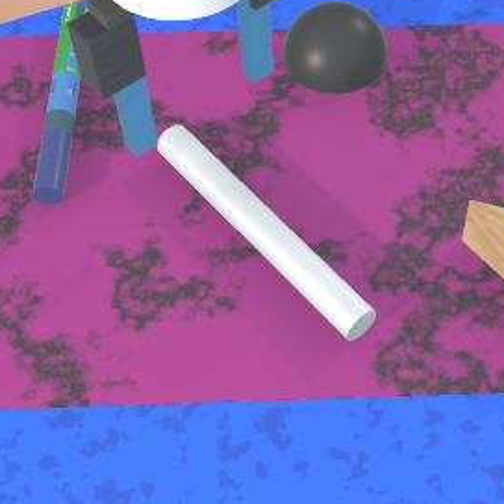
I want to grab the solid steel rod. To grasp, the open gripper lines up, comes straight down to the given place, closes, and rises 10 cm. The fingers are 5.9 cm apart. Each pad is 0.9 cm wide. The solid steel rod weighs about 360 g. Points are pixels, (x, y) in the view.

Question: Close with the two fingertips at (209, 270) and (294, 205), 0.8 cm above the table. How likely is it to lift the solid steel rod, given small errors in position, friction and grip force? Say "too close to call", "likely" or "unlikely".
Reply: likely
